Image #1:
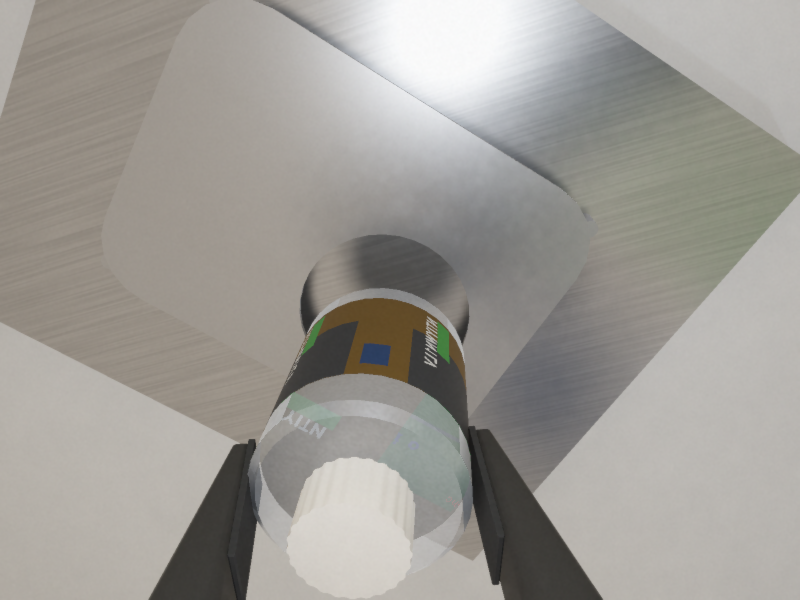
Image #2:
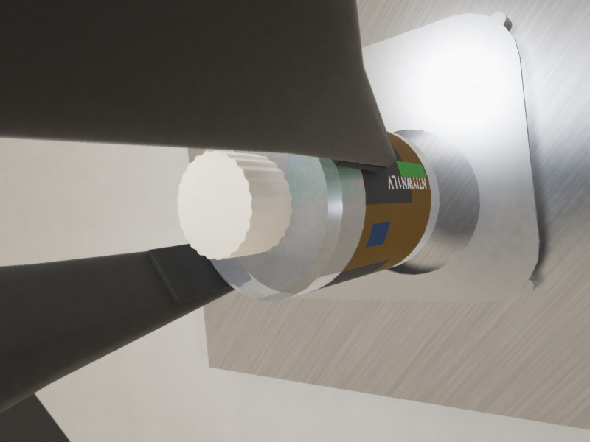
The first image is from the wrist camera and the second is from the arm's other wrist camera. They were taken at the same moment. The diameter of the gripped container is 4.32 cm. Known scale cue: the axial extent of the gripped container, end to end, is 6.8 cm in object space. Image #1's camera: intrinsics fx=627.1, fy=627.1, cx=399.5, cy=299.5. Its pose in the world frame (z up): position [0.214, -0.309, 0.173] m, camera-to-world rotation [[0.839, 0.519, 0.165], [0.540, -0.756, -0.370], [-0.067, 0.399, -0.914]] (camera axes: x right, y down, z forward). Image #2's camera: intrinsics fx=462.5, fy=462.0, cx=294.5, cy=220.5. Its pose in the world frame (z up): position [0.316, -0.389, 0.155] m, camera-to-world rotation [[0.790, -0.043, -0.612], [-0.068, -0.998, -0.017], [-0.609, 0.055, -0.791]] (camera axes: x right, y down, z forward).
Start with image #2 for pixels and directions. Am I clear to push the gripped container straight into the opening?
Yes. It's lined up and straight, so slide it straight in.

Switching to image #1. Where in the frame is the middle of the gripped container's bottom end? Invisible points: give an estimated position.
(383, 359)

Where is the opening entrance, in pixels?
(383, 316)

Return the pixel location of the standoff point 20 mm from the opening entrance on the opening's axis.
(377, 346)

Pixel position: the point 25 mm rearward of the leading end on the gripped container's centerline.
(374, 411)

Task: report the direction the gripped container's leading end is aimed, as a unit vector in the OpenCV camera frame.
[0.06, -0.40, 0.92]

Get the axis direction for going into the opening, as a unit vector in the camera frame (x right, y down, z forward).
[0.07, -0.40, 0.91]

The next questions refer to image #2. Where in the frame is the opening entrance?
(405, 202)

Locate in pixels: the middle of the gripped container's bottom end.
(374, 200)

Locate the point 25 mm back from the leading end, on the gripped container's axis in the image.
(330, 201)

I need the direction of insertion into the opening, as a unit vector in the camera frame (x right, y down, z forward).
[0.61, -0.05, 0.79]

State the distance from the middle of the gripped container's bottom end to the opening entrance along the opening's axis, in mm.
27.4

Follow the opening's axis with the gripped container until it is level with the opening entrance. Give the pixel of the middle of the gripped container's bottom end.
(410, 198)

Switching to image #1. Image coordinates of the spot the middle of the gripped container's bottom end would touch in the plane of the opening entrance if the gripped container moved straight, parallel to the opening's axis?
(391, 316)

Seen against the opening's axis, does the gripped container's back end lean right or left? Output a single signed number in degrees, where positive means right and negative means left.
+0.2
